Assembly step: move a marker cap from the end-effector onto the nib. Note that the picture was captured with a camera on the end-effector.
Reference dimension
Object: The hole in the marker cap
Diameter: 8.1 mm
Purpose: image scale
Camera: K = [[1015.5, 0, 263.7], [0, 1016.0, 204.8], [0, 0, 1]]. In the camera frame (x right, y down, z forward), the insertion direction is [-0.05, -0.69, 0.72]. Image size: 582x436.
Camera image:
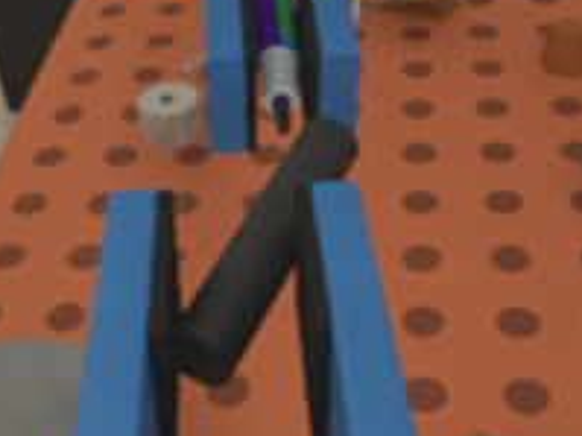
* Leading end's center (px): (330, 140)
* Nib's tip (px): (284, 130)
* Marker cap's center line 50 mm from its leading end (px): (198, 359)
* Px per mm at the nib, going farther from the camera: 4.2
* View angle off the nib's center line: 39.8 degrees
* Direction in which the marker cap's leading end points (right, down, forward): [0.41, -0.65, 0.64]
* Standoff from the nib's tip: 12.9 mm
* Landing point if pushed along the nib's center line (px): (323, 94)
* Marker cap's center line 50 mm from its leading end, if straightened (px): (365, 378)

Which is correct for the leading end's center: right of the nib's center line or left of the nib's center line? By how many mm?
Right, 8.0 mm

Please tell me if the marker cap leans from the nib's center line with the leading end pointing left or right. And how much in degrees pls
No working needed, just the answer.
Right, 27.0 degrees

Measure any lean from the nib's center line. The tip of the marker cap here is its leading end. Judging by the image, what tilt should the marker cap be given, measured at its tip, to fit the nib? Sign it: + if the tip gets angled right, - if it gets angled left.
-27.0°

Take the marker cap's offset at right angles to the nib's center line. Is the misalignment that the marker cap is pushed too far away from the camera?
No

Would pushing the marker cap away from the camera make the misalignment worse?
No
